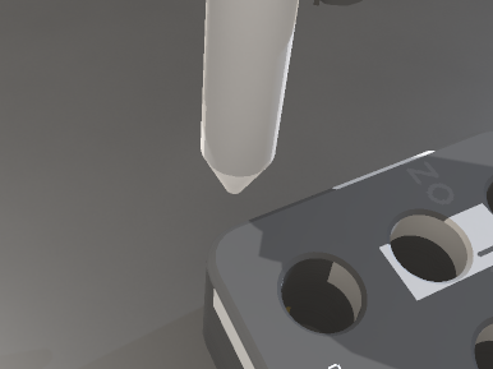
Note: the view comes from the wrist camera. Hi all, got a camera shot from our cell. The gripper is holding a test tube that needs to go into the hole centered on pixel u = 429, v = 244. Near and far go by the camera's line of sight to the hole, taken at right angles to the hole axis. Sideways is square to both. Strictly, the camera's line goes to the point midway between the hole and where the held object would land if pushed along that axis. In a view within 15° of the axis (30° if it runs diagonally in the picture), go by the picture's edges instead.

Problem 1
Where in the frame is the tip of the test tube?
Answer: [234, 186]
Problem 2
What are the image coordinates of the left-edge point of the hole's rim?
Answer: [391, 232]
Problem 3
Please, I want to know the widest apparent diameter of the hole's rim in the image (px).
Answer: 82
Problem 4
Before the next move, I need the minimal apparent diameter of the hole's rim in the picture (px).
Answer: 61
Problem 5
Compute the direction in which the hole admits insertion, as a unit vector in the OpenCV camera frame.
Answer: [-0.02, 0.73, 0.68]
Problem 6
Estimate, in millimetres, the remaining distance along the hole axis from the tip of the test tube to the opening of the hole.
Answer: 3.0 mm
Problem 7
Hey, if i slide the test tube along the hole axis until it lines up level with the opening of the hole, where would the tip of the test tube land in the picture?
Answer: [233, 194]
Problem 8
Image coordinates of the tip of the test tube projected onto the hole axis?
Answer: [433, 236]
